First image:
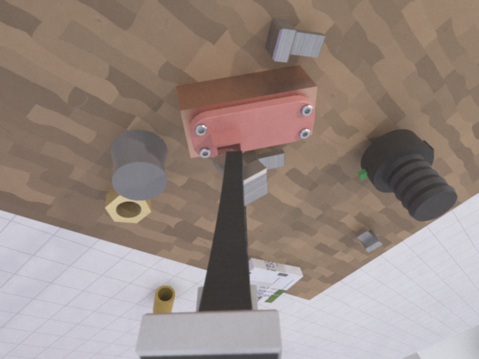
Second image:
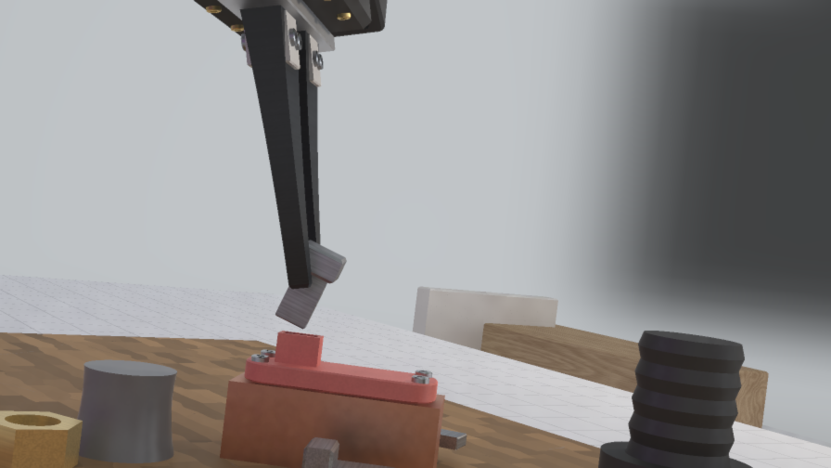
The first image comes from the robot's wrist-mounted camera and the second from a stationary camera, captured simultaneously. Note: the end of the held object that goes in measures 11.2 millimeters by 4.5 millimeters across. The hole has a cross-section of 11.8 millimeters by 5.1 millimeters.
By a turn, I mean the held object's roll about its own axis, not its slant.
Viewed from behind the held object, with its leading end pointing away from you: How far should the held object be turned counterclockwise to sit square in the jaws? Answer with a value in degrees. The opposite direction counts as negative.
-3
